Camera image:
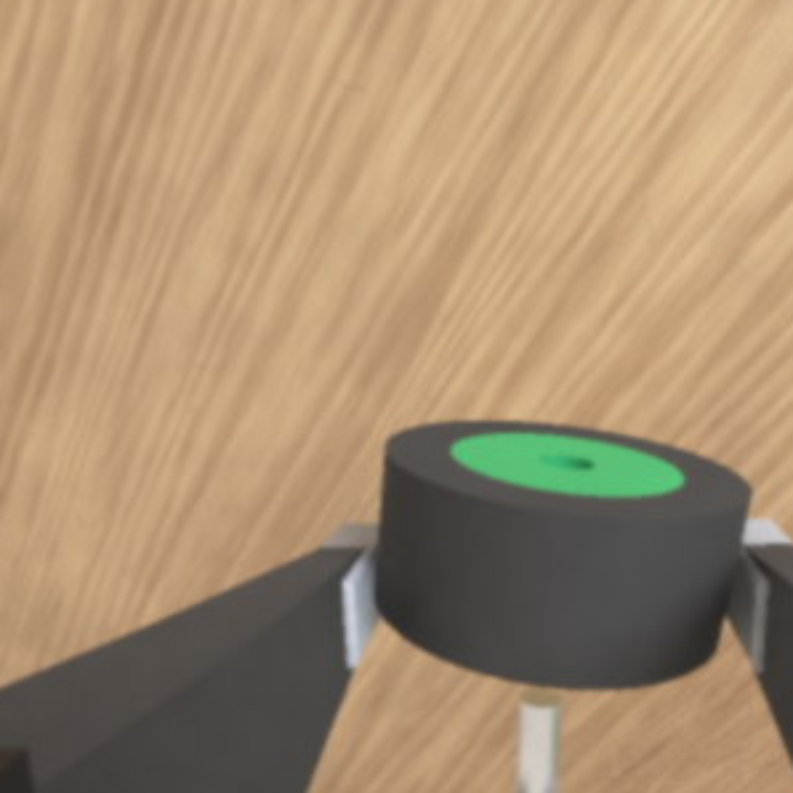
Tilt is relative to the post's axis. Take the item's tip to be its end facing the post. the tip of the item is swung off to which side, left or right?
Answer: left
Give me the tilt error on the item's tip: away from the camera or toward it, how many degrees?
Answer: Away from the camera, 2.5°
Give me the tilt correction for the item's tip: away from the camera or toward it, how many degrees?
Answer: Toward the camera, 2.5°
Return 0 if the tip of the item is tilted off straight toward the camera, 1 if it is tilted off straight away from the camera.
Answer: 1
